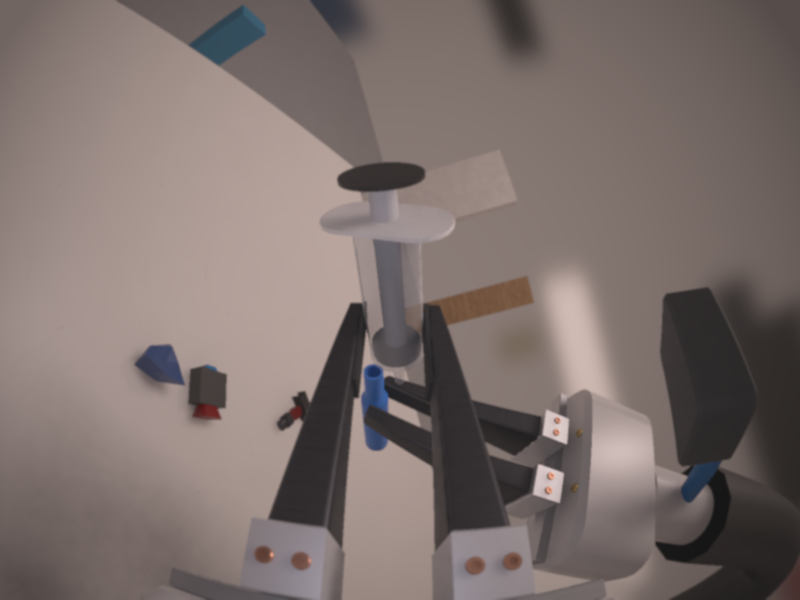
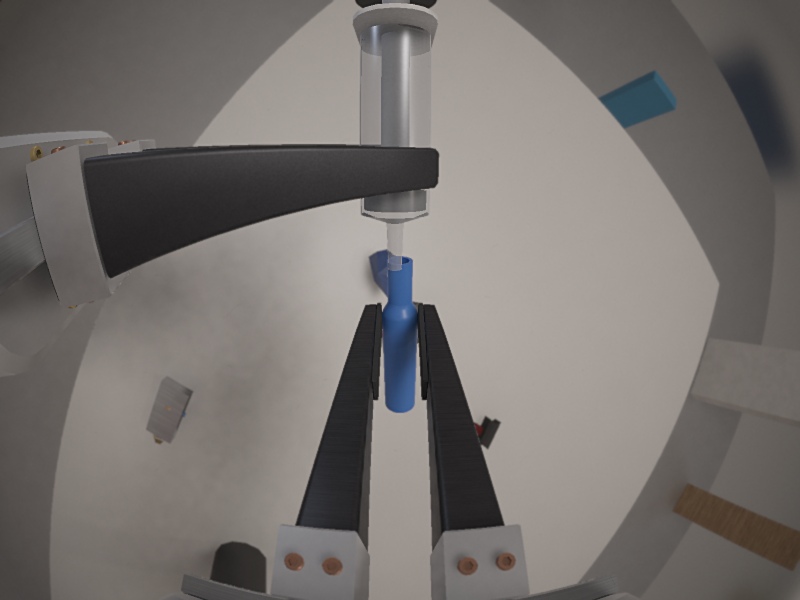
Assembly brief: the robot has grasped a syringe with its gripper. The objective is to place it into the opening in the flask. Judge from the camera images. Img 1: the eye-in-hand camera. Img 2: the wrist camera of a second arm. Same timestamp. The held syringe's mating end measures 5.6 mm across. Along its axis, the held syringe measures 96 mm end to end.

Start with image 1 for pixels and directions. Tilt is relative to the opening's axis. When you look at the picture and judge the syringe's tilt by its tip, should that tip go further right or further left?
The tip should go further left.
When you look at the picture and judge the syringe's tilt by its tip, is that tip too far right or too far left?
The tip is too far right.
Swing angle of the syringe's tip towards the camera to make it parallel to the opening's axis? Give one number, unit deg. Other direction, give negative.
-2
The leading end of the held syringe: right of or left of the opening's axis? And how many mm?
right, 12.6 mm
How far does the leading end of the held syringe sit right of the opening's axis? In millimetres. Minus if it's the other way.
12.6
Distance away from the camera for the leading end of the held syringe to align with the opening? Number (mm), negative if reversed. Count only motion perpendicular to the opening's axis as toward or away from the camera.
7.1
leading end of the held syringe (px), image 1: [399, 380]
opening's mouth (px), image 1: [373, 371]
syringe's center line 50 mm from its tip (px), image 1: [391, 293]
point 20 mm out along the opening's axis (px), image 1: [372, 343]
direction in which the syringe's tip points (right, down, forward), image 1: [0.06, 0.80, 0.60]
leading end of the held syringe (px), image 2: [395, 268]
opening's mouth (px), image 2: [399, 260]
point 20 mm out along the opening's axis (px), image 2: [399, 209]
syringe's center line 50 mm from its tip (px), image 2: [395, 119]
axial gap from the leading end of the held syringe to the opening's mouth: 2.4 mm
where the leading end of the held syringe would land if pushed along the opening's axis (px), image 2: [395, 275]
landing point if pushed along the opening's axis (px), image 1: [399, 383]
